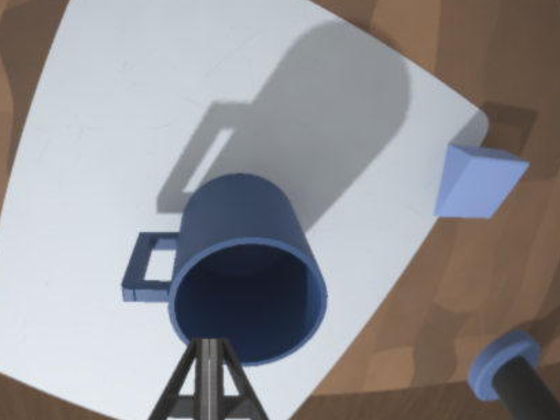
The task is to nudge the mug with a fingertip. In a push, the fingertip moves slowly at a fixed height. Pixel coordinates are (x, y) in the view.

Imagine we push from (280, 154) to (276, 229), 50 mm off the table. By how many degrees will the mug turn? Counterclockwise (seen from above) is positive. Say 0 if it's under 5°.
-6
